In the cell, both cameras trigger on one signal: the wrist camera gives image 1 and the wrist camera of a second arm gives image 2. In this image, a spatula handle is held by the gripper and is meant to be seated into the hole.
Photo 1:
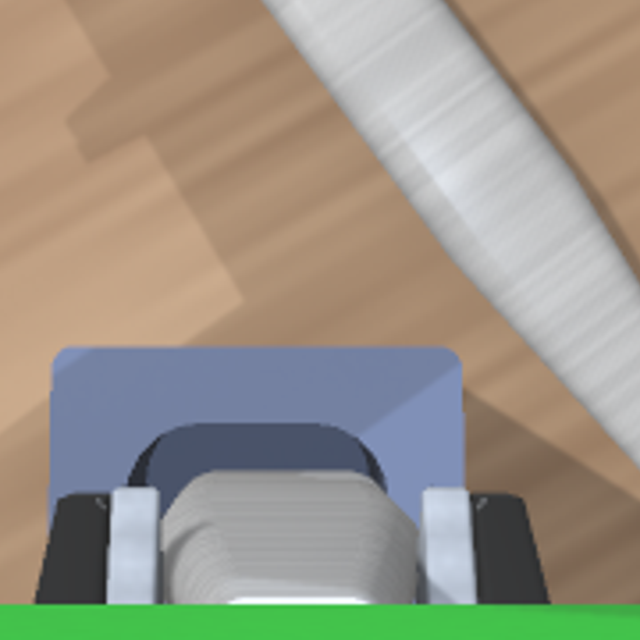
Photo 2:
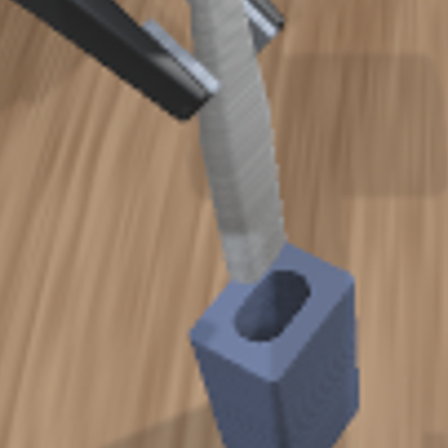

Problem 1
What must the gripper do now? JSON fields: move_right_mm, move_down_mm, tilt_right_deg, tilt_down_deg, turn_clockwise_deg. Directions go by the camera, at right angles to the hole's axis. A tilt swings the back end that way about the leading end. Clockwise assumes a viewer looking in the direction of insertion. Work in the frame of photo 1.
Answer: {"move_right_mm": -1.8, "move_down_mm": -0.1, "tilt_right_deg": 0, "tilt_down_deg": 0, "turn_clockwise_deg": 0}
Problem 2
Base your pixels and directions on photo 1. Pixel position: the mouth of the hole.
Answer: (256, 502)
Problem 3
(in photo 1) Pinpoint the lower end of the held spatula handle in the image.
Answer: (282, 517)
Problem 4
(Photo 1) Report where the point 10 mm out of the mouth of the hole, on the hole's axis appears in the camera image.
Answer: (256, 510)
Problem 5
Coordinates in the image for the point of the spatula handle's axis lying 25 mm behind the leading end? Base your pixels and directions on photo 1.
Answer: (285, 542)
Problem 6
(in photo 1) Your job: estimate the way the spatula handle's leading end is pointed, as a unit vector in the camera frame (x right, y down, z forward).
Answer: [0.00, 0.23, 0.97]
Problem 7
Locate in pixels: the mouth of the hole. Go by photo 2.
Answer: (272, 305)
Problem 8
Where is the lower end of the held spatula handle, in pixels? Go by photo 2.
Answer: (258, 266)
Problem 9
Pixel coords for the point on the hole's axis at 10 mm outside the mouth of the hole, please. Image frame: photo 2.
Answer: (267, 276)
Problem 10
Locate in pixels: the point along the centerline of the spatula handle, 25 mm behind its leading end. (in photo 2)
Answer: (244, 180)
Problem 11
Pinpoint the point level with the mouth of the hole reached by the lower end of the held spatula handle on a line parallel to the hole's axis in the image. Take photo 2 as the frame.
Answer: (266, 311)
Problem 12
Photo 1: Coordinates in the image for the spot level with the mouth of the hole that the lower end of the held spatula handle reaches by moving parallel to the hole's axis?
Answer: (280, 504)
